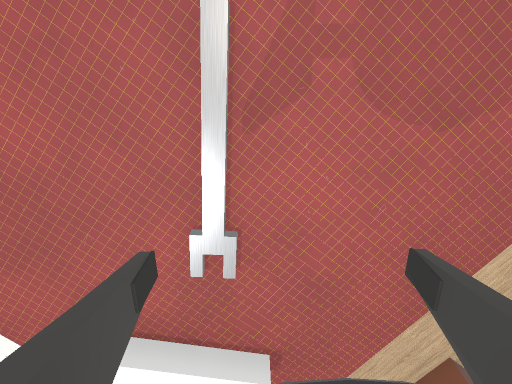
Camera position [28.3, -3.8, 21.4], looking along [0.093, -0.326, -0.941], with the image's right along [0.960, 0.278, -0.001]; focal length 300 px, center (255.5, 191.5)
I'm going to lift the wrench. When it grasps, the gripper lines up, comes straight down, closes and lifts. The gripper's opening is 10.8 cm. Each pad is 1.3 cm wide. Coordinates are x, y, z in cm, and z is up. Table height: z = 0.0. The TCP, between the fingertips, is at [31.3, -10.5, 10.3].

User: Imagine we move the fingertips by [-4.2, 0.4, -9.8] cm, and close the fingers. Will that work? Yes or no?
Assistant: Yes

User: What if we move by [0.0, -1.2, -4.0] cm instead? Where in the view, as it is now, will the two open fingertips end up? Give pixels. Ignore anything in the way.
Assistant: [174, 241] and [364, 239]

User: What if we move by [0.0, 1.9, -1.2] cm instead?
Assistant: [171, 213] and [413, 210]
